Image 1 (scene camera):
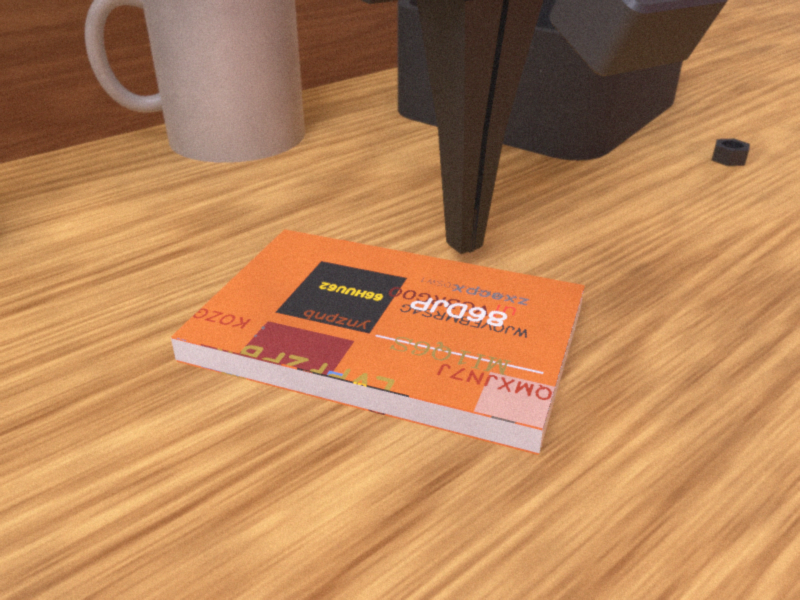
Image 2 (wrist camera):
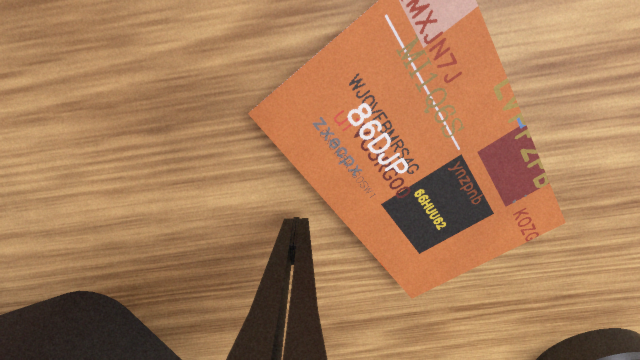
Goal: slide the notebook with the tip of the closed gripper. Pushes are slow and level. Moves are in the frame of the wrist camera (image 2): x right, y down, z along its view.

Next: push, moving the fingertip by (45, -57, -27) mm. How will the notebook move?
It slides, and turns clockwise by about 35° (seen from above).

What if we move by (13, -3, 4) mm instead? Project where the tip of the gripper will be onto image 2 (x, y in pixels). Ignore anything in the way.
(320, 218)
